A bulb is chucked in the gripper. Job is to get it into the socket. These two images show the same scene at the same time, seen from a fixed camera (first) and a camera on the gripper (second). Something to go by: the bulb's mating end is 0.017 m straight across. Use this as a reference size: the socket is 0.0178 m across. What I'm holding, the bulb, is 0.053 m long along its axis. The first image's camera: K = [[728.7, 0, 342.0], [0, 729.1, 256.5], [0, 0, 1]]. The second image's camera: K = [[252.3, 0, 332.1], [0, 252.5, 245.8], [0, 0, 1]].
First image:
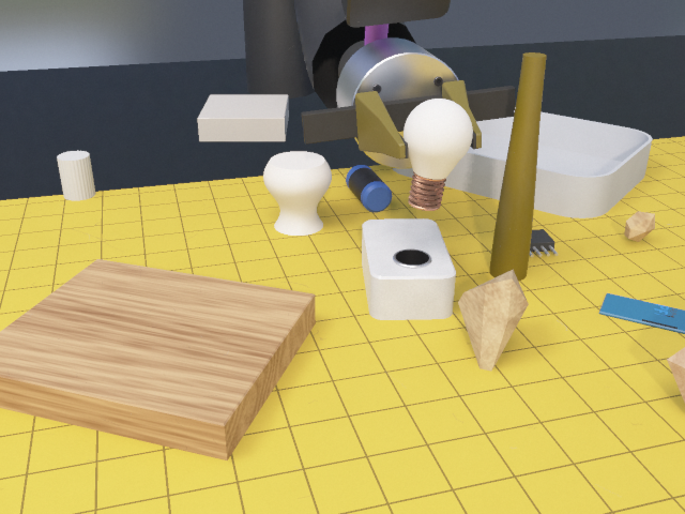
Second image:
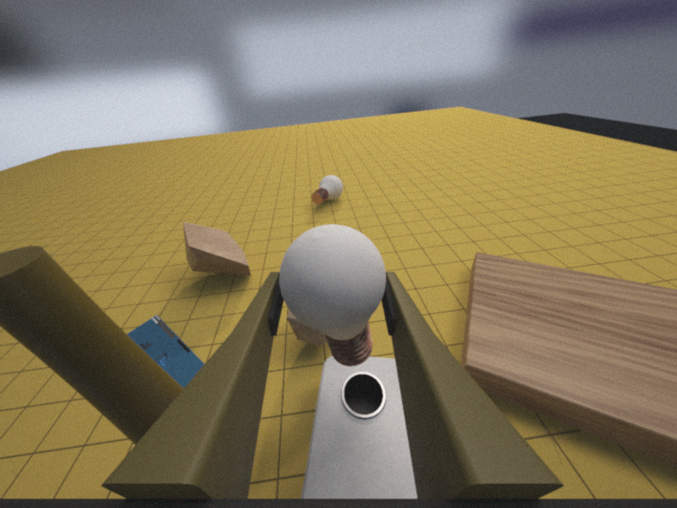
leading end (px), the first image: (424, 204)
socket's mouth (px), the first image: (412, 257)
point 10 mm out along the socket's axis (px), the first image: (413, 240)
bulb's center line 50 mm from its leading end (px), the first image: (443, 106)
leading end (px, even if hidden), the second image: (351, 347)
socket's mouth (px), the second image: (363, 392)
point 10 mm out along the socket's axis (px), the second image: (362, 381)
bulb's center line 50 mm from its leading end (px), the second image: (323, 242)
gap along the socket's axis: 30.7 mm
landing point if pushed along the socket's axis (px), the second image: (354, 386)
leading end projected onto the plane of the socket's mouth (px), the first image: (420, 259)
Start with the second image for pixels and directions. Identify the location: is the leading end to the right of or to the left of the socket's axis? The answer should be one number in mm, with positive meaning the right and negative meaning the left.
-3.8
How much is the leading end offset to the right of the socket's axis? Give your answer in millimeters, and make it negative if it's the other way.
-3.8
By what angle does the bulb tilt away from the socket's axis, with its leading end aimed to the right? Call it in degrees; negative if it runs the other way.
7.1
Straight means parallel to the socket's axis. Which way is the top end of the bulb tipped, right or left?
It's tipped left.
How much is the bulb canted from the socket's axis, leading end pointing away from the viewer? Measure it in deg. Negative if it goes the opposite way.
-0.9
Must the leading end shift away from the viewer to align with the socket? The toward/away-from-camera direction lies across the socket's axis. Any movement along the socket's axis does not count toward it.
no
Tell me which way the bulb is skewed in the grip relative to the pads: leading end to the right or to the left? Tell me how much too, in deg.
right, 11.9°
